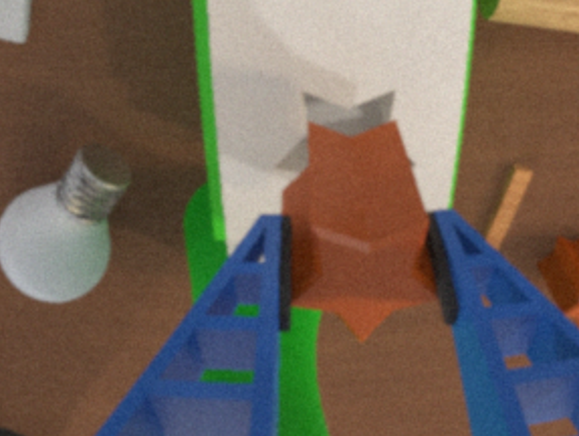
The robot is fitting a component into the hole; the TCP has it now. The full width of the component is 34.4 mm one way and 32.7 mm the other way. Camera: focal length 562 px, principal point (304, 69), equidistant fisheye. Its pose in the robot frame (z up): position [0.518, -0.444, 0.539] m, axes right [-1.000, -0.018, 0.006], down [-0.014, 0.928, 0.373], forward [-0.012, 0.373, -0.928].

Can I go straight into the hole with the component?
Yes. It's lined up and straight, so push it straight in.
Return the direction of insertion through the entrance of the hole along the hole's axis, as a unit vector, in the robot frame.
[0.00, 0.00, -1.00]
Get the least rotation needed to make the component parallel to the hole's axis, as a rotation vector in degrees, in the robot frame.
[0, 0, 0]
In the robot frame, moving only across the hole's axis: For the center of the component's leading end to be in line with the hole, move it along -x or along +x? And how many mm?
0 mm
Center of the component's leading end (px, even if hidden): (349, 169)
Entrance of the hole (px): (346, 147)
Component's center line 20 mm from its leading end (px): (356, 216)
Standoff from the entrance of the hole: 11 mm
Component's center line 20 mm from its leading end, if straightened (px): (356, 216)
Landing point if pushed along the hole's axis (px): (346, 147)
